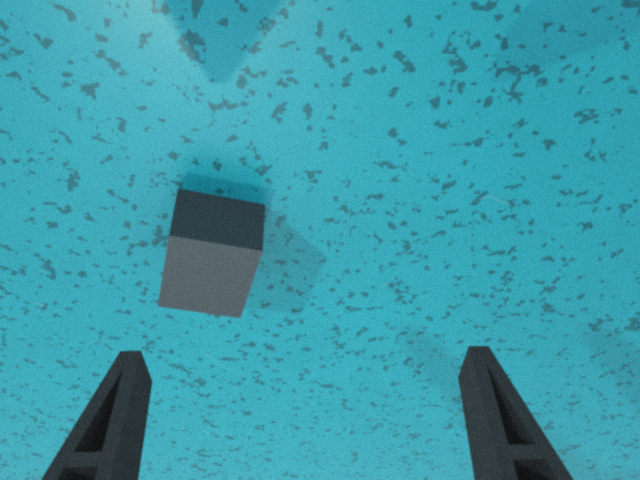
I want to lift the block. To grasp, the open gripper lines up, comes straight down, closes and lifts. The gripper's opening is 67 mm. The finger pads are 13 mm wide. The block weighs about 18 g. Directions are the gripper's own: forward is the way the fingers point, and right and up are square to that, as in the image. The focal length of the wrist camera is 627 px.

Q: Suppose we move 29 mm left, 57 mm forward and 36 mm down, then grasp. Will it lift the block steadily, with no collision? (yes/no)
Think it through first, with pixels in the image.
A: Open fingertips: [106, 269] and [320, 266]
Their height above the table: 17 mm
Way in: clear.
The fingers overlap it by 3 mm from their tips.
Width at the pads: 31 mm
Once gripped, the pads press on it about 10° from head-on.
Weight: about 18 g
Center of mass: [210, 256], 3 mm horizontally from the middle of where it's gripped
The pads can hold that.
Answer: yes

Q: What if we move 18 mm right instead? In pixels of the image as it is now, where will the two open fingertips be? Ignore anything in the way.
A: [234, 365] and [548, 360]

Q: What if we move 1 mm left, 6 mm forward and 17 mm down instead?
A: [159, 380] and [439, 376]
